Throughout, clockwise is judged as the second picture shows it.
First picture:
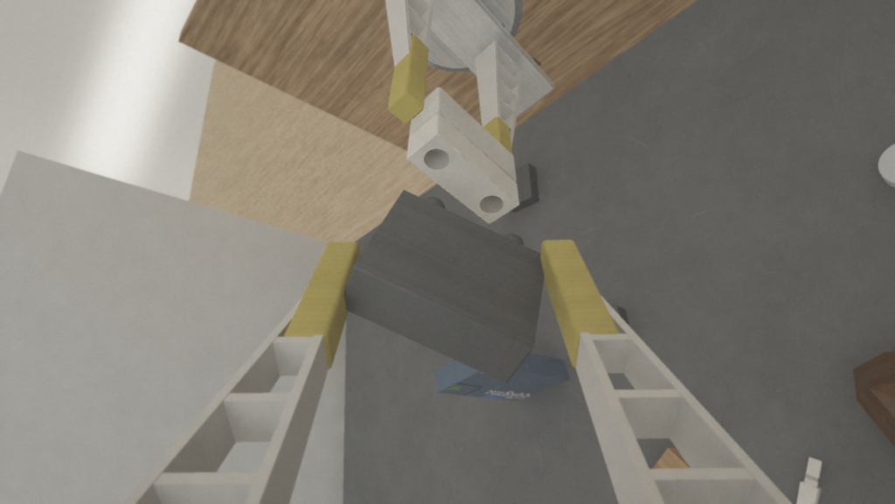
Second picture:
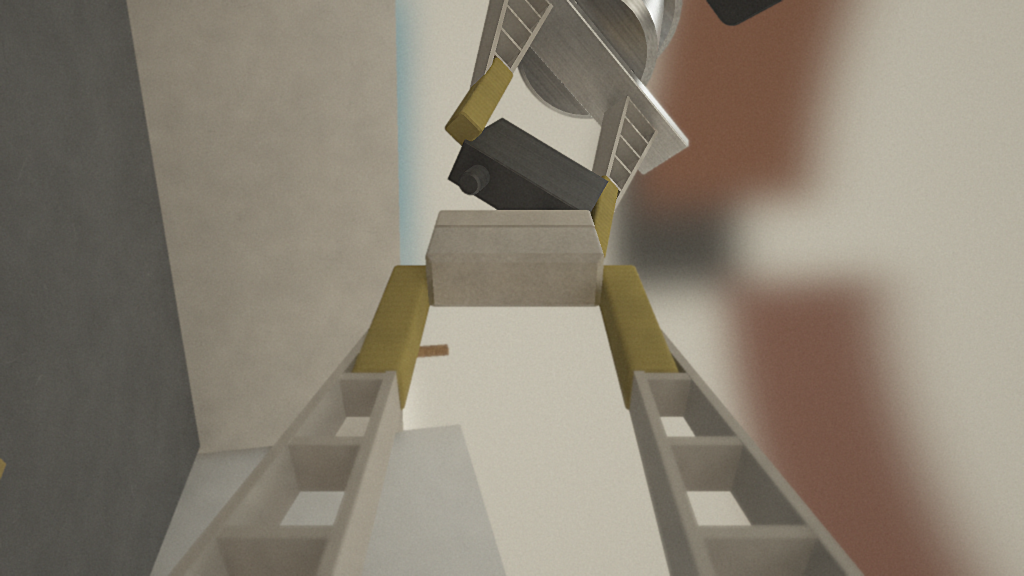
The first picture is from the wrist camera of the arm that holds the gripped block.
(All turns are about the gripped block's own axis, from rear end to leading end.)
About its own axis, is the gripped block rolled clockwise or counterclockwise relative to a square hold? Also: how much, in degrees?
21° counterclockwise
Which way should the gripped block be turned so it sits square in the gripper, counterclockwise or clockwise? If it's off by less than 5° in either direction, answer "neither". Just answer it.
clockwise
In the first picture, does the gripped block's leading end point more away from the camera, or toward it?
away
